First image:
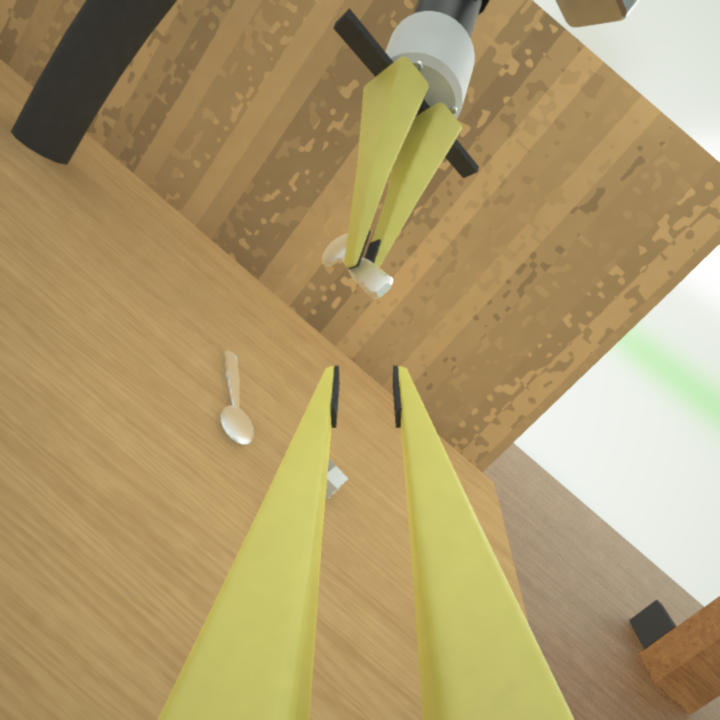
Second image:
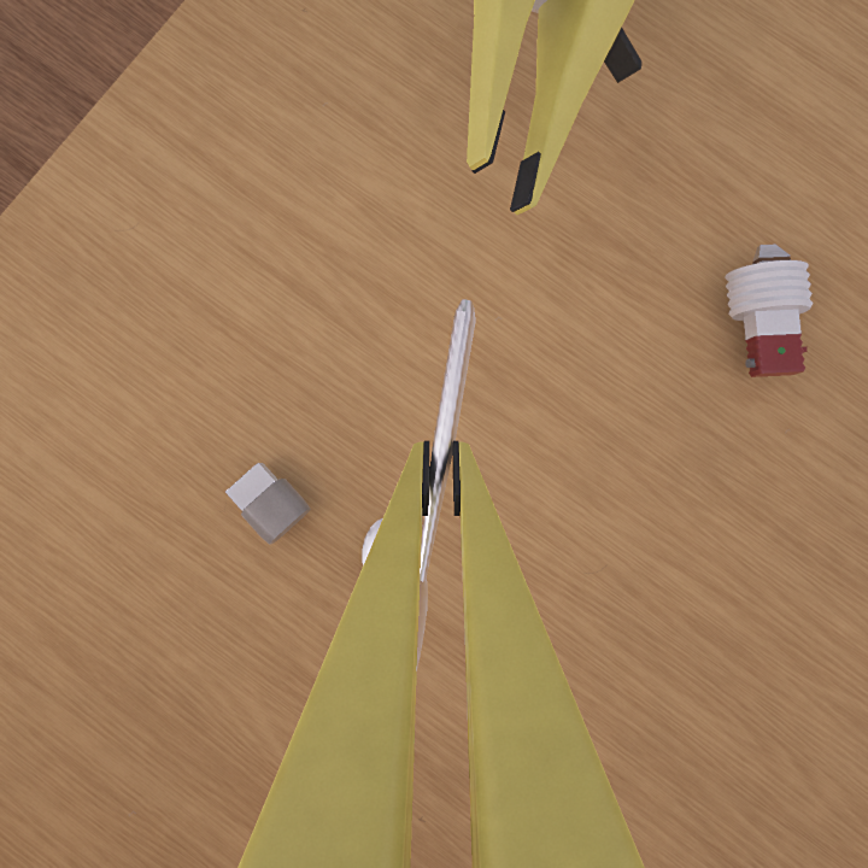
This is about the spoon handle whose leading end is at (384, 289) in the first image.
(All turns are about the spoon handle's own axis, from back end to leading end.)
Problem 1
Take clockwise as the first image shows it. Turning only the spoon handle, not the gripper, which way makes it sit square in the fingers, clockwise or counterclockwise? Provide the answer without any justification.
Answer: counterclockwise
